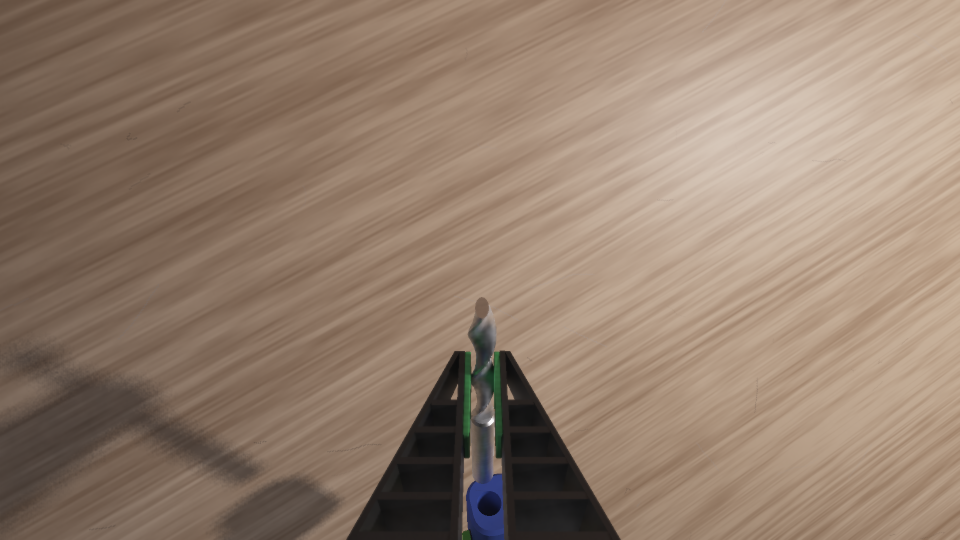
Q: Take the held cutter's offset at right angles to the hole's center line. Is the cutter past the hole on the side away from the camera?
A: Yes
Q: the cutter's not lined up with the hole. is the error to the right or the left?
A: to the left
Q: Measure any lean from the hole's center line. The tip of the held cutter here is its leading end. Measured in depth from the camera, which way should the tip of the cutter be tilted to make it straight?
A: Toward the camera
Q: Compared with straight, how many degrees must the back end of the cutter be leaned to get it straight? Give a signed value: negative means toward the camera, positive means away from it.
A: +1.6°
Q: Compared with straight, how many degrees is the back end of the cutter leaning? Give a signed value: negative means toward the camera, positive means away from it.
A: -1.6°
